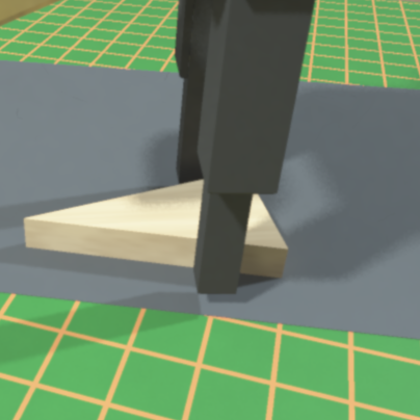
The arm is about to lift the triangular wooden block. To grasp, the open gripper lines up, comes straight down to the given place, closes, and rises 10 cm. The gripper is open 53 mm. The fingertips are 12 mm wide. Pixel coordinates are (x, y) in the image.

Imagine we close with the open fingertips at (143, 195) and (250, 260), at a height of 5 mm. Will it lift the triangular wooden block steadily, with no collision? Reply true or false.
false
